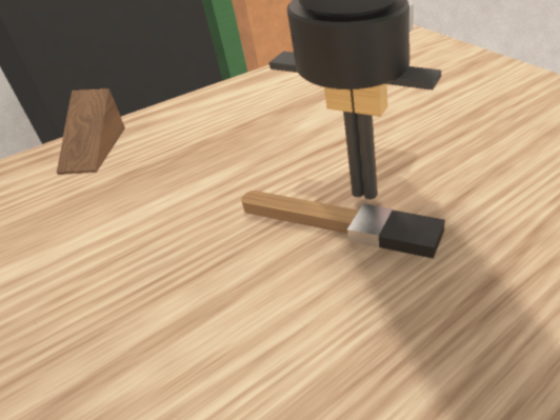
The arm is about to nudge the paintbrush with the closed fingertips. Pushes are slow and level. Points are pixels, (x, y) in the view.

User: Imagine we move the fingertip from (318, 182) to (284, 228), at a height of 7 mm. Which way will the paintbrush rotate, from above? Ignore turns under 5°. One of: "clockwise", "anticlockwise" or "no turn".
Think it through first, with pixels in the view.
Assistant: In the view, it goes mostly down.
The center of mass is at (352, 221).
The push's line passes left of the center of mass.
Pushing down, left of the center of mass, turns it counterclockwise.
Answer: anticlockwise
